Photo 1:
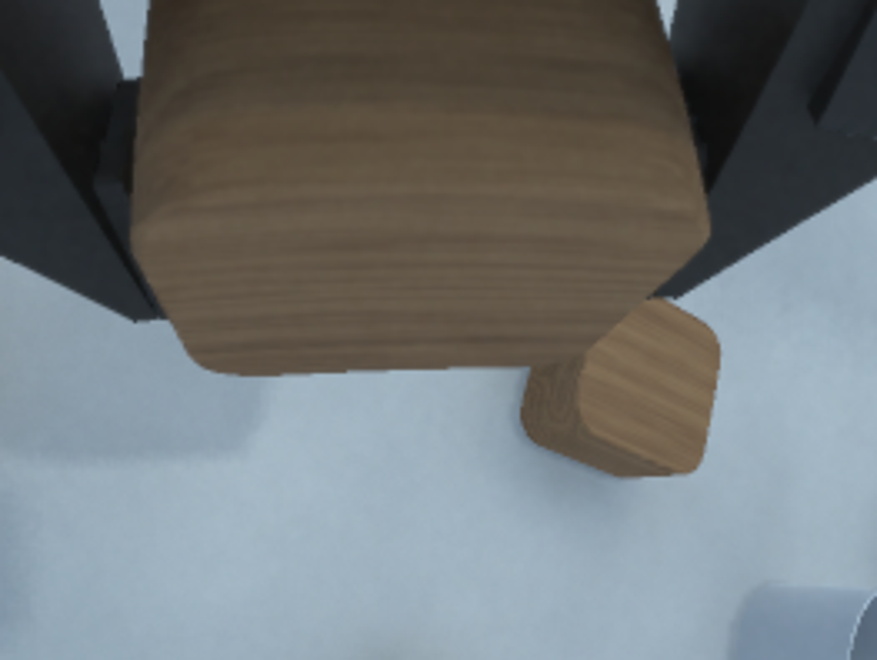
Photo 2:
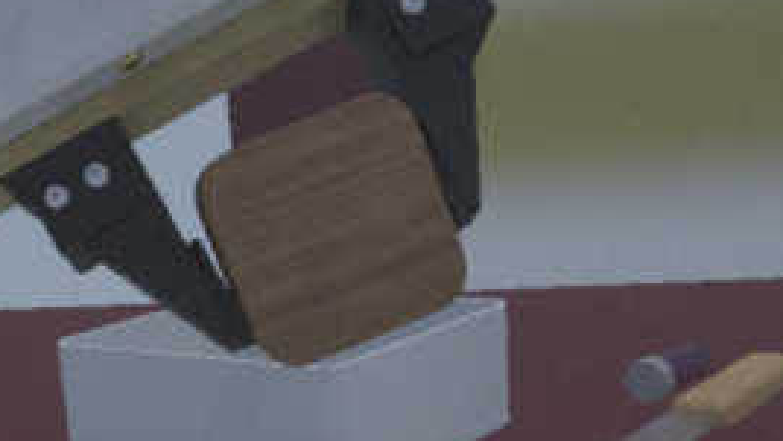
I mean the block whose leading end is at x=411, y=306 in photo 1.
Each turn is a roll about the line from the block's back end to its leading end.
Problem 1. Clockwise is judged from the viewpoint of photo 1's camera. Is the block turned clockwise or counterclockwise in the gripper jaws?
clockwise
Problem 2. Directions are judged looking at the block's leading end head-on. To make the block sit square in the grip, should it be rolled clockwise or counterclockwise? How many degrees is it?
counterclockwise, 6°
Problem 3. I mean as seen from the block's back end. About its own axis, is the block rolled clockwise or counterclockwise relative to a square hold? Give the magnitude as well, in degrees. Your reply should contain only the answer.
counterclockwise, 6°
